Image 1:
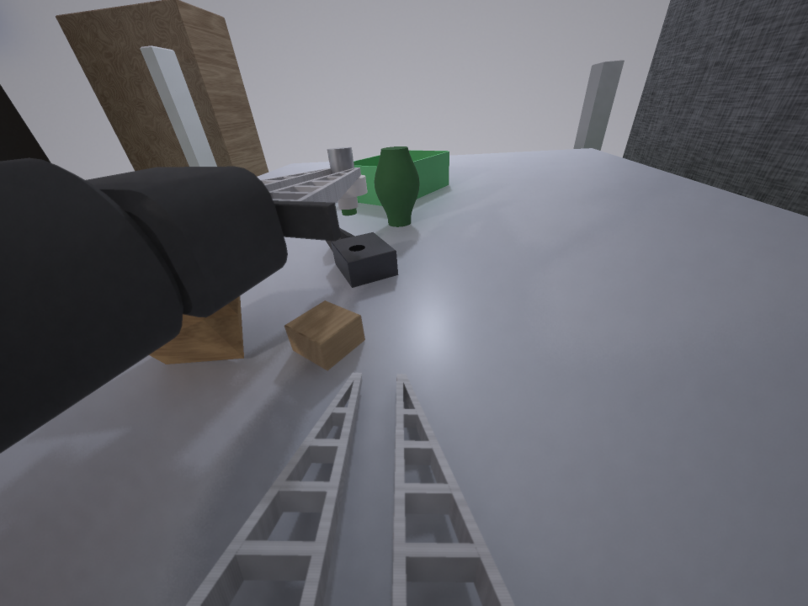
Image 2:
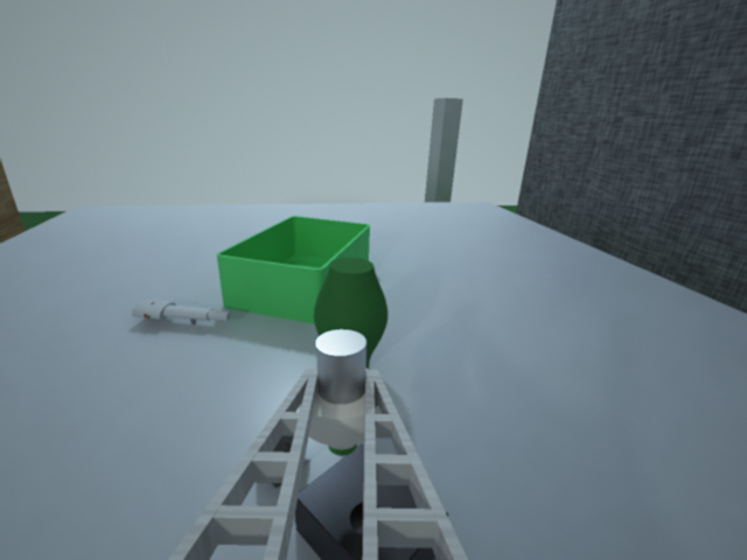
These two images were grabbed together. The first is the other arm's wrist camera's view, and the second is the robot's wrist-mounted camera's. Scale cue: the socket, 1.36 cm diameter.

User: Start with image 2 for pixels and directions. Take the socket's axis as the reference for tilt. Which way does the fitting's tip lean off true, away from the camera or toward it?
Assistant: Toward
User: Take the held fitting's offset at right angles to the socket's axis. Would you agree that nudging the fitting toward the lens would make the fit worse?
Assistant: No
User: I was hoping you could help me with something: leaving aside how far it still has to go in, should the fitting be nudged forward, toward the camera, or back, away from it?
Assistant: forward
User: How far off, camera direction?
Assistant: 15.0 mm too far from the camera.
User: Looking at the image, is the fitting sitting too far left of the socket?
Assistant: Yes
